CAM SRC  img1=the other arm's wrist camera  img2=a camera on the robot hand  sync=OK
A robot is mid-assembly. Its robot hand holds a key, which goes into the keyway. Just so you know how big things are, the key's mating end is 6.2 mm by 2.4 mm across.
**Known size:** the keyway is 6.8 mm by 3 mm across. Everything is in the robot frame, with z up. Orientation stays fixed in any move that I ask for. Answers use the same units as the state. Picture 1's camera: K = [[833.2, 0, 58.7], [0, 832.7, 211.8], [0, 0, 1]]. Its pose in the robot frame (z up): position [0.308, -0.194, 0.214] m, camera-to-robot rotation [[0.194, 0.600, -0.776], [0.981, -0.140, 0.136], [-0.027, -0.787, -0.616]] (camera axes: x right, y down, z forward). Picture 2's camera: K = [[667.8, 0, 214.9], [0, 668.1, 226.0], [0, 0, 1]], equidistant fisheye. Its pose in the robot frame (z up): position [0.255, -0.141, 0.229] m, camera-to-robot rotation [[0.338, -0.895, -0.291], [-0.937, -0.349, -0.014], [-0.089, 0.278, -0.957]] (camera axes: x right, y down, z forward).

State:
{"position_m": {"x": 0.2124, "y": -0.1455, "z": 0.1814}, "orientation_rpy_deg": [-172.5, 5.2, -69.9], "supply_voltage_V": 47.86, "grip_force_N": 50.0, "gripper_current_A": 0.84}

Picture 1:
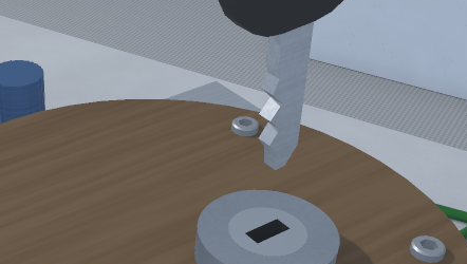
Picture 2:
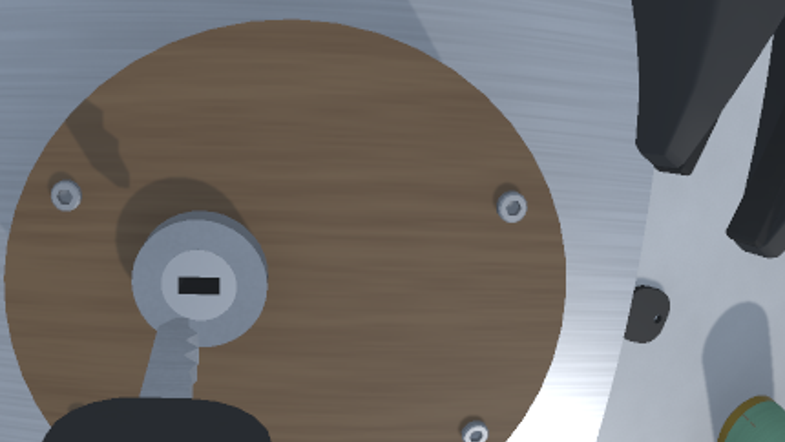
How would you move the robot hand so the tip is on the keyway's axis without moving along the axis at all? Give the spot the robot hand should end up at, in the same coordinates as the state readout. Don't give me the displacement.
{"x": 0.2146, "y": -0.1460, "z": 0.1814}

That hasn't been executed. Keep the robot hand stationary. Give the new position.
{"x": 0.2124, "y": -0.1455, "z": 0.1814}
